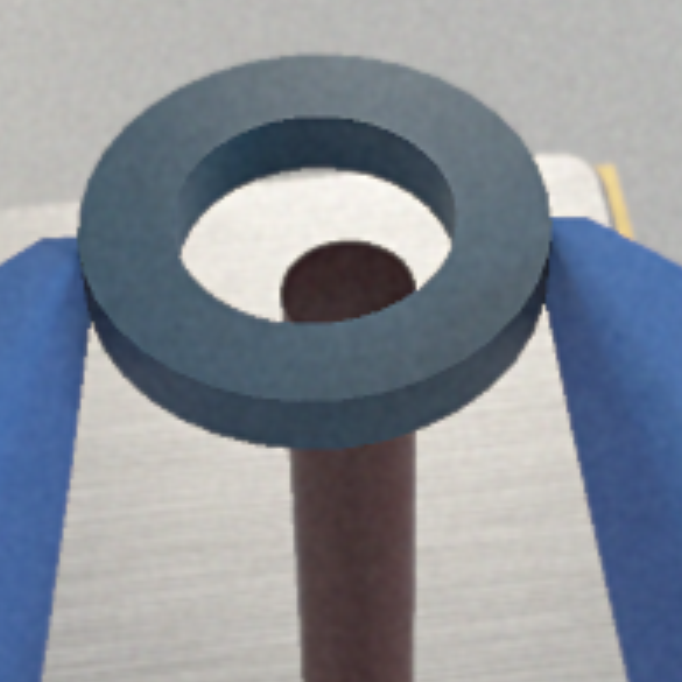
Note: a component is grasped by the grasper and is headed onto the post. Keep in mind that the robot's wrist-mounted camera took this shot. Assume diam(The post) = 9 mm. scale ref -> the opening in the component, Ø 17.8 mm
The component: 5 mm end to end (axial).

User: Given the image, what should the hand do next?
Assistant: It's lined up and straight, so push it straight on.
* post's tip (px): [348, 290]
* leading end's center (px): [316, 268]
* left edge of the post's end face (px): [279, 292]
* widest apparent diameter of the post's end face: 137 px
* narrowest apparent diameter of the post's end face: 102 px
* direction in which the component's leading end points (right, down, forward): [0.01, 0.69, 0.73]
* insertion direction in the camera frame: [0.01, 0.69, 0.73]
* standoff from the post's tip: 0.0041 m
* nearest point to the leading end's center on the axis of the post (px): [347, 247]
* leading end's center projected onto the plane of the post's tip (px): [318, 311]
